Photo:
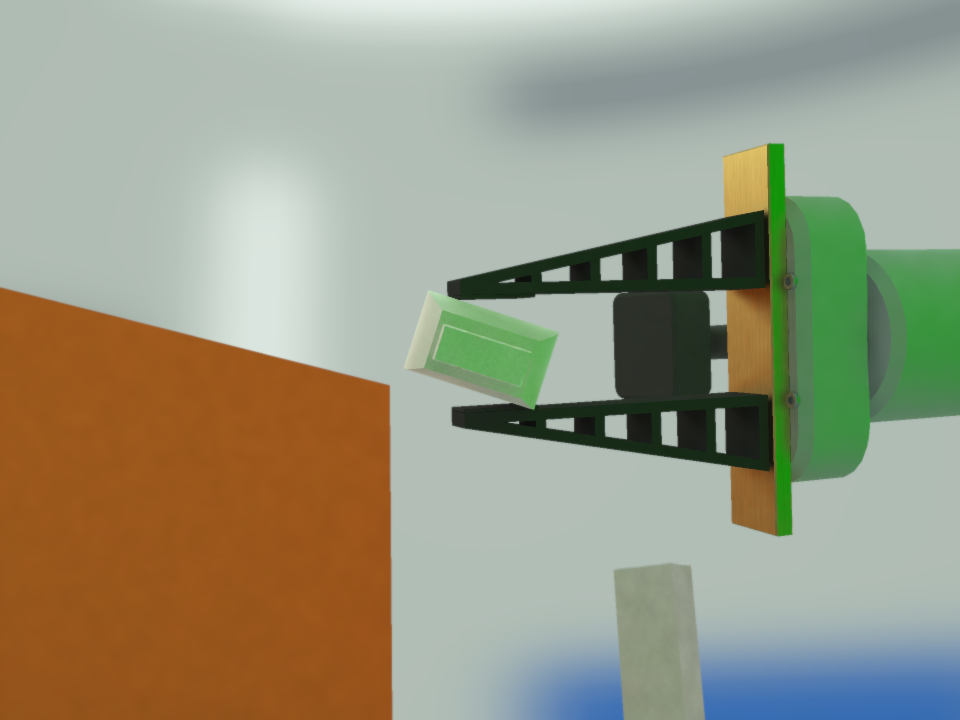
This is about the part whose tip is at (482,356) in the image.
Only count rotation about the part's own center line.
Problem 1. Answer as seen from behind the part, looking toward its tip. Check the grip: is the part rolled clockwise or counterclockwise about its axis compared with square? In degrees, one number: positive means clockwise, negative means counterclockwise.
-20
